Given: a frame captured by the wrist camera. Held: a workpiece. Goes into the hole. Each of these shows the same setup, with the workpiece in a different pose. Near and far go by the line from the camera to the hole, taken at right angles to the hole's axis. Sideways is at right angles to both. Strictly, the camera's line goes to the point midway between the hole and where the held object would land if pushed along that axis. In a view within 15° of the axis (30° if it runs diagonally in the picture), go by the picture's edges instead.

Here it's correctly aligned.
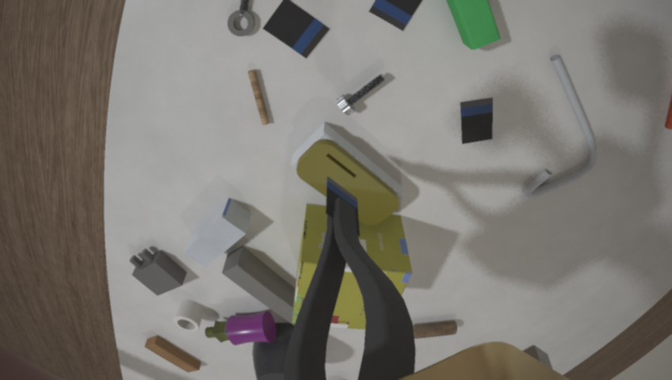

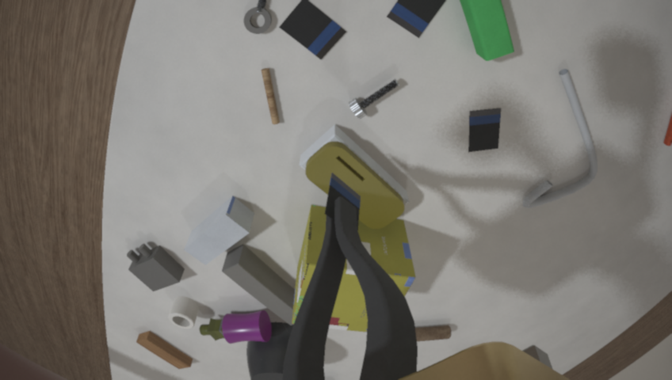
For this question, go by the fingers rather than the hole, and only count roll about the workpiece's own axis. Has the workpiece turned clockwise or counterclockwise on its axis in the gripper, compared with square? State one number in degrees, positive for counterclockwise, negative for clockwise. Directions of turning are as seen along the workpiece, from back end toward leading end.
-3
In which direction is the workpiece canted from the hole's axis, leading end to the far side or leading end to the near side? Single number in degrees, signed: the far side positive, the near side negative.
-5
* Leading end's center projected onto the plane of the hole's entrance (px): (345, 163)

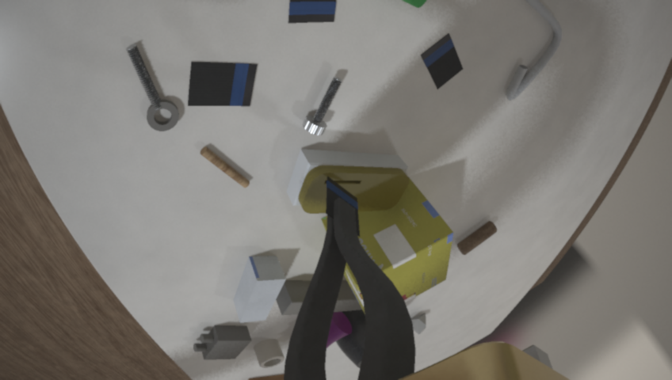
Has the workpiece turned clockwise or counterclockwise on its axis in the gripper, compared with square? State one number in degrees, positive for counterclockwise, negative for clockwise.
0
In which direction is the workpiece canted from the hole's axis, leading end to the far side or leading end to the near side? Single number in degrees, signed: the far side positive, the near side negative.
+18
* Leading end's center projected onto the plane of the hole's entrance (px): (339, 182)

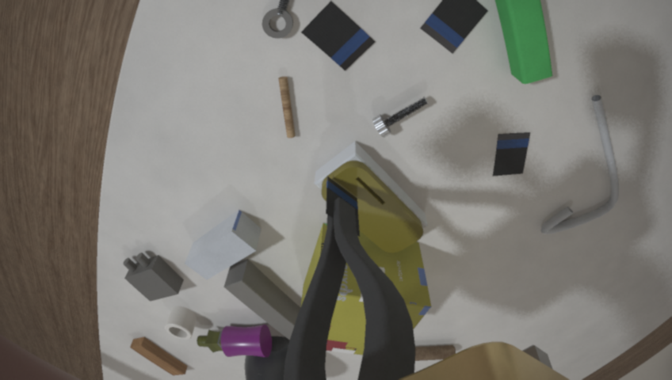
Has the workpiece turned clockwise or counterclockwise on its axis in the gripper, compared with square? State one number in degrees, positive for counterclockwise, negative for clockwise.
0
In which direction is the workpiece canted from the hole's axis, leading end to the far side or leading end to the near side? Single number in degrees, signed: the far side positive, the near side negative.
0
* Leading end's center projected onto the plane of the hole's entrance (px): (342, 186)

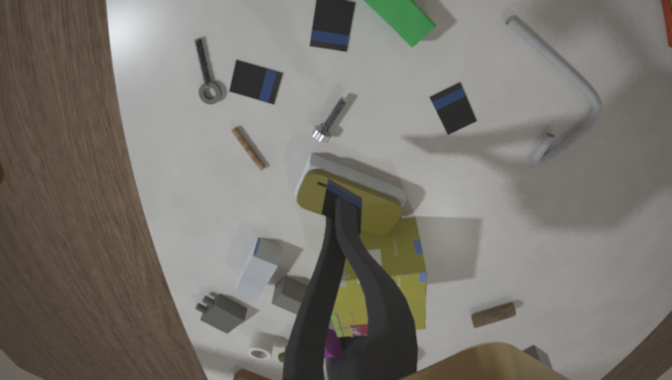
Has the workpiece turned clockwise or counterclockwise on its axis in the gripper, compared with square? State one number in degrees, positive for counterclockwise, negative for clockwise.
+10
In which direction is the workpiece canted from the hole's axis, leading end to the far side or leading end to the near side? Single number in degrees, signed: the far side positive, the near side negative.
+1
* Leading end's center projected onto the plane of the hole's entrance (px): (346, 161)

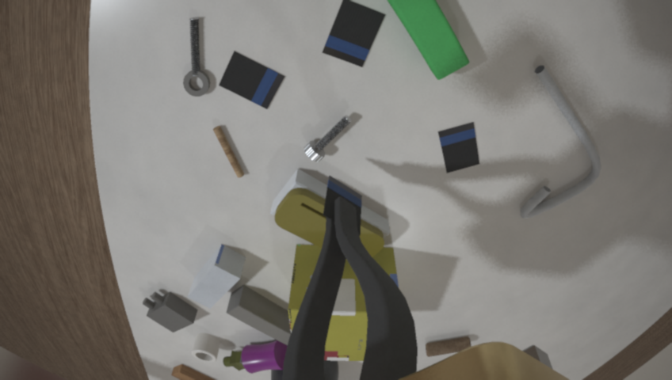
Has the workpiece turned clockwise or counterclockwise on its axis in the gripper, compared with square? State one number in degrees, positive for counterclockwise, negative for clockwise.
+6
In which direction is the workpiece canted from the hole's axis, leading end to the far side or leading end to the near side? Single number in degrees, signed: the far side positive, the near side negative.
-3
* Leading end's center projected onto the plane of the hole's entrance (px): (345, 183)

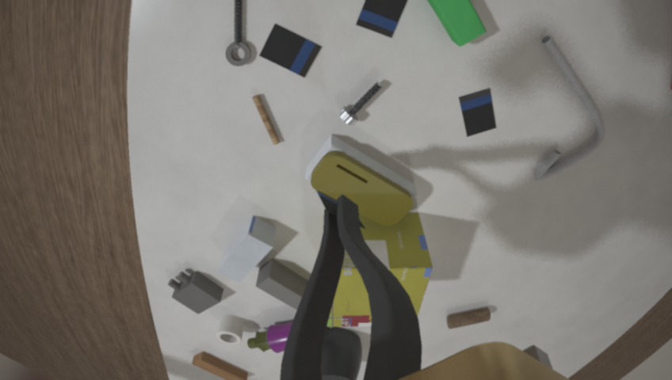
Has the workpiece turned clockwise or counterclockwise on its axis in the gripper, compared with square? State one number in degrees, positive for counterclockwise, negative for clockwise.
+11
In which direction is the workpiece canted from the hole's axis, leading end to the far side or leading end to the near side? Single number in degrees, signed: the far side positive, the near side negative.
+18
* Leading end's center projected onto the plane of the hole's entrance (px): (334, 169)

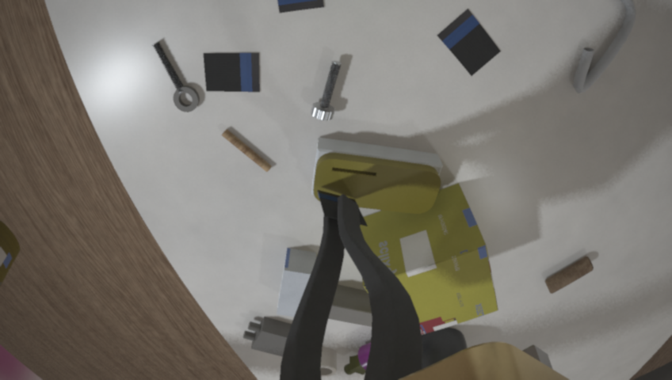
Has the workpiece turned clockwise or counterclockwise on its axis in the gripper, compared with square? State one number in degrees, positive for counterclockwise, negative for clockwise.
+23
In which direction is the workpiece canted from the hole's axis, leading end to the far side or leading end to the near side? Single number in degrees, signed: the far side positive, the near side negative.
+13
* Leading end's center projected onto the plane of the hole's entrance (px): (336, 193)
